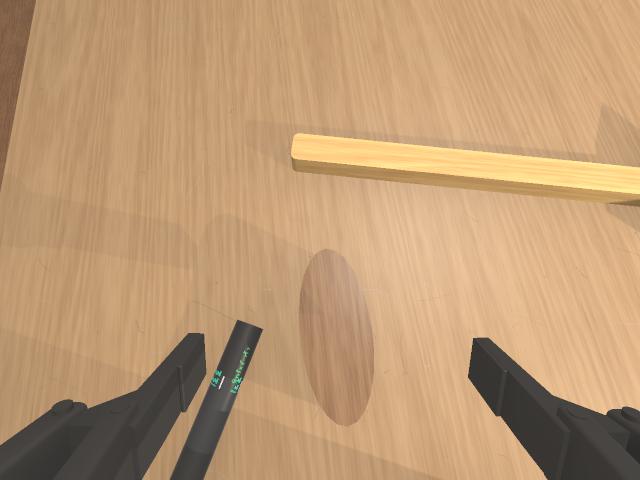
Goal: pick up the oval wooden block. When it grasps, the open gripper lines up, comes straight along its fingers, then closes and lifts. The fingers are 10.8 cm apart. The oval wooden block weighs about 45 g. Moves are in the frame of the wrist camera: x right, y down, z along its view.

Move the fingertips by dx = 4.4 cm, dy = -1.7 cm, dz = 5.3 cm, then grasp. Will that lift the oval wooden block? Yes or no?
No

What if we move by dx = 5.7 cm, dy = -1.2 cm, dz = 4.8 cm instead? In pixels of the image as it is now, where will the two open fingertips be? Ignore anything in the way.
(338, 301) and (531, 305)

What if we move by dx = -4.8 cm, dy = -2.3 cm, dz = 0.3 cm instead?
(93, 295) and (352, 299)

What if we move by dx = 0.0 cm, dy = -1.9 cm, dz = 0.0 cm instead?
(205, 306) and (469, 310)
